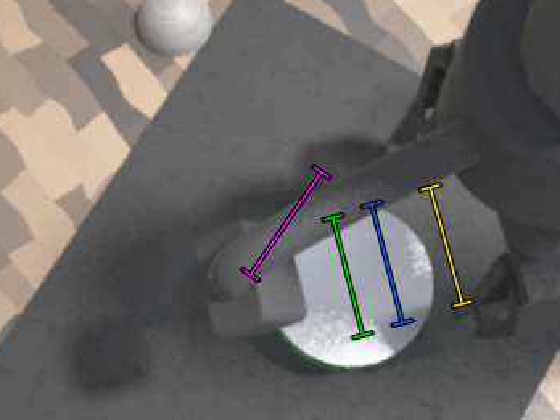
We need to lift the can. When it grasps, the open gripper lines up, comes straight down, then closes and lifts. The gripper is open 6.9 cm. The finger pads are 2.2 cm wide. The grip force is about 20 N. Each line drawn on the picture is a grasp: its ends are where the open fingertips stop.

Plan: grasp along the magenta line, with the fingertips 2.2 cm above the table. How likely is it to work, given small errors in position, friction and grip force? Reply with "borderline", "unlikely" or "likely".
unlikely
